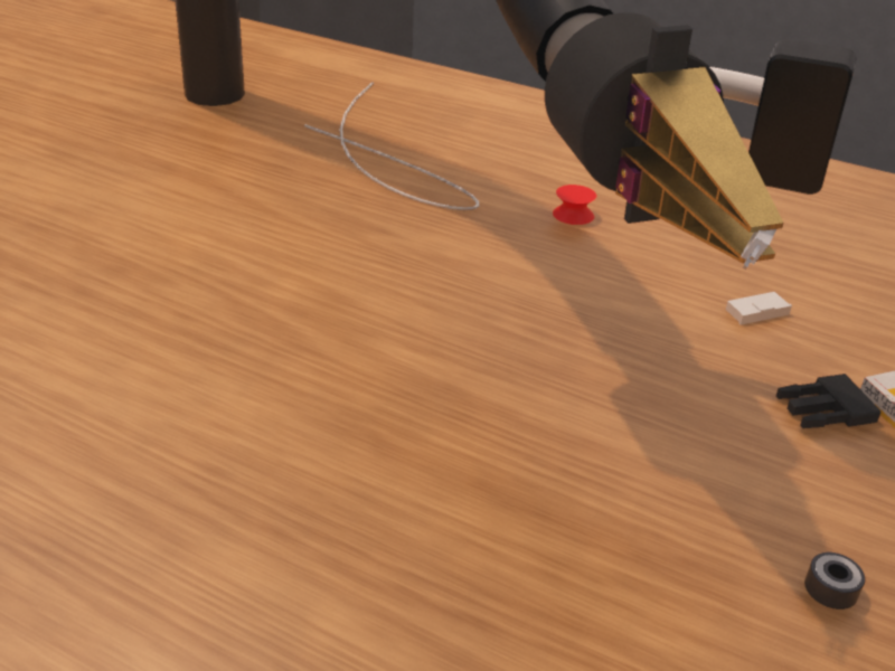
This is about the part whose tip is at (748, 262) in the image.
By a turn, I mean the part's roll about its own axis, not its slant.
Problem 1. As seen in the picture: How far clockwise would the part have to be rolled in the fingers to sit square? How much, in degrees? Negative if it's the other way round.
-20
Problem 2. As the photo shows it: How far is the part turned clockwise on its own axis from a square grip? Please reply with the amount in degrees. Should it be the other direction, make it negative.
+20
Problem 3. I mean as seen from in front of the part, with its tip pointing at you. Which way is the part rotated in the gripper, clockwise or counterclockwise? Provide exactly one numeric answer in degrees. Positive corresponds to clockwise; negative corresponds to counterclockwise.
+20
